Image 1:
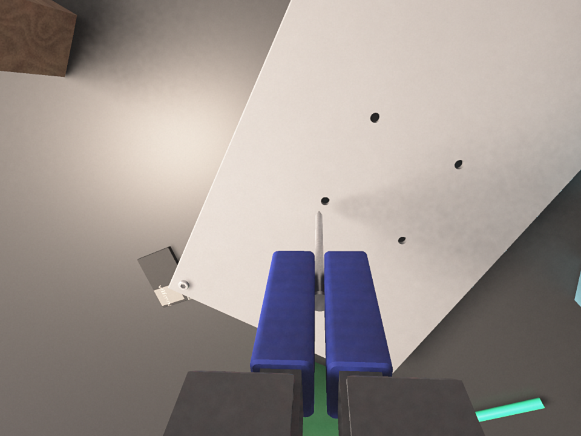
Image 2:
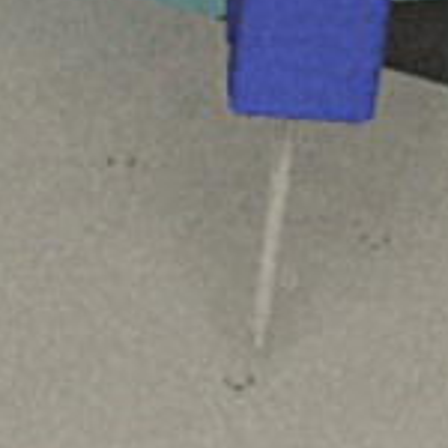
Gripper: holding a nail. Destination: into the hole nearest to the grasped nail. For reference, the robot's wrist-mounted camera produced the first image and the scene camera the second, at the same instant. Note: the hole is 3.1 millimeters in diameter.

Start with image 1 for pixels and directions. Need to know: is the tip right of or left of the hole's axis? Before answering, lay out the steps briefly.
Tip at (319, 211), hole at (325, 201)
Gap along the axis ≈ 5.3 mm
Pushed straight in, it lands at (319, 205)
Its miss has a component of 6.4 px left
Scale that way ≈ 2.85 px/mm
Offset = 6.4 / 2.85 = 2.2 mm
Final answer: Left
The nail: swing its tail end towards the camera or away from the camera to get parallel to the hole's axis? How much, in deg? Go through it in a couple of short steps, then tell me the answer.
If it were straight, the nail would be seen about 23° from end-on
It's seen about 27° from end-on
Its tail end leans 27 - 23 = 4° away from the camera, so its tip points towards the camera
Final answer: Towards, 4 degrees
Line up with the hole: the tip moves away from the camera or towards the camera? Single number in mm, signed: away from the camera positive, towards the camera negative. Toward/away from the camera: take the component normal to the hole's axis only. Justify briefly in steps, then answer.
Image 1: tip at (319, 211), hole at (325, 201)
Image 2: tip at (256, 350), hole at (238, 380)
Let g be the gap along the axis, d the offset away from image 1's camera, and s the offset to the right in image 1
s ≈ -2.2 mm
In image 1 it looks 3.3 mm out along the axis: 0.36 g + 0.93 d + 0.02 s = 3.3
In image 2 it looks 3.2 mm out along the axis: 0.83 g + 0.03 d + 0.56 s = 3.2
Solving: g = 5.3 mm, d = 1.6 mm
Final answer: -1.6
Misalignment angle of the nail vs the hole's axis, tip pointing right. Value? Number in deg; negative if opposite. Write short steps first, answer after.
Tip at (319, 211)
30 mm back along its center line: (319, 263)
If it were straight, that would be at (318, 256)
The difference has a component of 0.3 px right
At about 3.86 px/mm, that's 0.3 / 3.86 = 0.1 mm
Its tail end leans asin(0.1 / 30) = 0° that way
Final answer: 0
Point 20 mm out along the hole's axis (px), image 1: (326, 225)
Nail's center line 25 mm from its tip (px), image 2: (284, 143)
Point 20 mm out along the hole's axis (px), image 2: (247, 217)
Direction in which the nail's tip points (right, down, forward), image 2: [-0.17, 0.90, 0.40]
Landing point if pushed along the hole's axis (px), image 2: (254, 392)
